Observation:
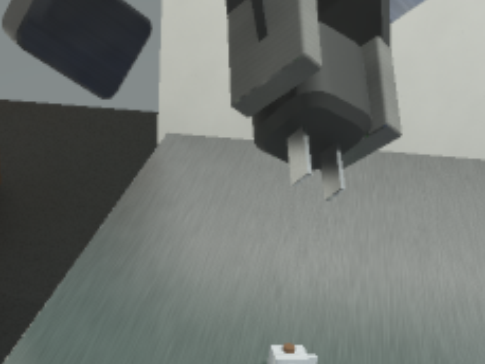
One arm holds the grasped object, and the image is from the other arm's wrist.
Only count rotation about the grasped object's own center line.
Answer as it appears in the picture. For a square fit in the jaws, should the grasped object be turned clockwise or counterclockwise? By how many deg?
Clockwise, 8.7°
